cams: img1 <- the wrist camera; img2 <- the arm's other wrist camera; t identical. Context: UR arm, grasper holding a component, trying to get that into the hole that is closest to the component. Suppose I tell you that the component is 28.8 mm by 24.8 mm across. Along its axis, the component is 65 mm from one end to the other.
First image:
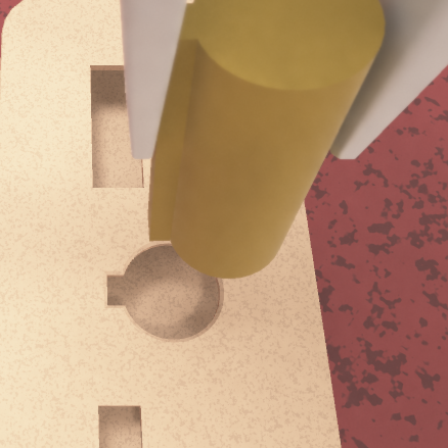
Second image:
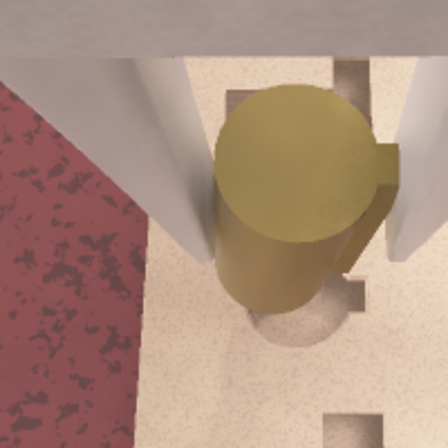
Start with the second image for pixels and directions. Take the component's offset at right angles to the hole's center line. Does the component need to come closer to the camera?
No.
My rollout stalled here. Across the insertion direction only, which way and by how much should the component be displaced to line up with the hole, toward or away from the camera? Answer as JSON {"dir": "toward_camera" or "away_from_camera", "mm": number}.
{"dir": "away_from_camera", "mm": 4}
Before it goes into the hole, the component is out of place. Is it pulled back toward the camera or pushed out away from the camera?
Pulled back
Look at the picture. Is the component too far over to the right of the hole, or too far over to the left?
left
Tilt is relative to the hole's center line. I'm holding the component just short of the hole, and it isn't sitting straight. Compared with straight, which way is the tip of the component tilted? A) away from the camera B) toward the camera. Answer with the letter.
A
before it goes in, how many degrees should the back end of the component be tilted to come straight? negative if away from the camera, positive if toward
-7°
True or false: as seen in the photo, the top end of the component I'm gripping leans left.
False
